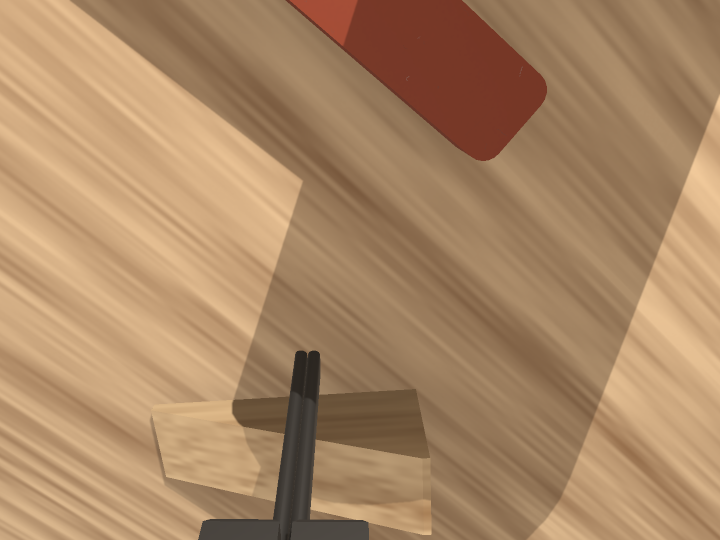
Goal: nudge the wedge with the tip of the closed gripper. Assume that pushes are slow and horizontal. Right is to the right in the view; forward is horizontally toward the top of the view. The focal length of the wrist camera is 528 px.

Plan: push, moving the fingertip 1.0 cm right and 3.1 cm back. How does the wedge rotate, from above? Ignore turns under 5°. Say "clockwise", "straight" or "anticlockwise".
clockwise

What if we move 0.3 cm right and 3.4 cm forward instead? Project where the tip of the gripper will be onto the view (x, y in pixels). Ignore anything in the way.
(317, 233)

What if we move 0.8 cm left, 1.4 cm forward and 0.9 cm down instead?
(278, 297)

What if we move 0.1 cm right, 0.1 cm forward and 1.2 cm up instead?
(306, 383)
